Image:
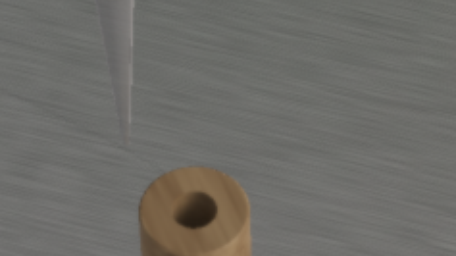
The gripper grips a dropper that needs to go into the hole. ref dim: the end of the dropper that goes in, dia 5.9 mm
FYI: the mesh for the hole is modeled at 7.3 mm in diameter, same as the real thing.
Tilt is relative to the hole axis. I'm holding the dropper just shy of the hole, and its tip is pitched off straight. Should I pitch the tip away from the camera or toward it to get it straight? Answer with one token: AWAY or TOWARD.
TOWARD
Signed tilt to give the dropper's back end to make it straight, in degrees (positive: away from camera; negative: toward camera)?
+6.4°
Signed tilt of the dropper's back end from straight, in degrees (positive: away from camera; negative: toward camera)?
-6.4°
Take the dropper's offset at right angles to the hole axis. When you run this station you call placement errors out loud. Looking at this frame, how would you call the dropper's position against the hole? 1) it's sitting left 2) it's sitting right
1
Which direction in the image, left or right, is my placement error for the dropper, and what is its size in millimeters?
Left, 10.0 mm
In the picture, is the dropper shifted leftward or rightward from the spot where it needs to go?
It's shifted leftward.
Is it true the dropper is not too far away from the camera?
No
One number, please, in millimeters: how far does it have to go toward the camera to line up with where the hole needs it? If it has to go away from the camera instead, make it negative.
+4.4 mm
